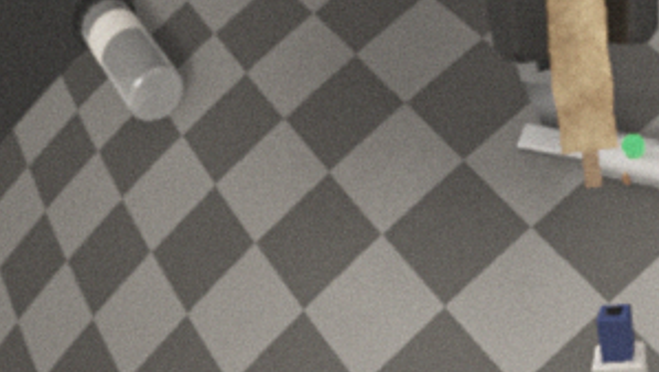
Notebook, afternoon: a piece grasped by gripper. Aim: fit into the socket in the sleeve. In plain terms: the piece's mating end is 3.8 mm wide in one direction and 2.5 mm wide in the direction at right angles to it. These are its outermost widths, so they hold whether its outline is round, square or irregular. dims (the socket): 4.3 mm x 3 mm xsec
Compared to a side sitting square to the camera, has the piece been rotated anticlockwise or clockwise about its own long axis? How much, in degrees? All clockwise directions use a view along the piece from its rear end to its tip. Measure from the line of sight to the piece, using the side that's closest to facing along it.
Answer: Can't tell exactly from this view: probably between 24° clockwise and 18° anticlockwise. I'd look again from closer, or from another side.

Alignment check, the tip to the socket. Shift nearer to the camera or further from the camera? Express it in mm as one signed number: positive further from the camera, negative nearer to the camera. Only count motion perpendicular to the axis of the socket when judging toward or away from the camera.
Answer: 6

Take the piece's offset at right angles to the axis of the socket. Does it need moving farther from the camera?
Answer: Yes.

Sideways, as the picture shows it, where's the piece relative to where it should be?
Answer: Too far left

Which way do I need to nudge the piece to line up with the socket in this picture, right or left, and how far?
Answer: Right, 1 mm

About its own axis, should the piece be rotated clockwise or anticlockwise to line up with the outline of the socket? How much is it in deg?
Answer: Unclear from this view: somewhere between 24° clockwise and 18° anticlockwise. A closer look or another angle would help.

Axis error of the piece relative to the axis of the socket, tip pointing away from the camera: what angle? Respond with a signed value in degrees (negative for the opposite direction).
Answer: 9
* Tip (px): (593,182)
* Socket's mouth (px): (613,310)
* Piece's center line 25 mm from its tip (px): (575,23)
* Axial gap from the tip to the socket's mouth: 24 mm
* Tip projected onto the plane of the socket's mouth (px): (609,324)
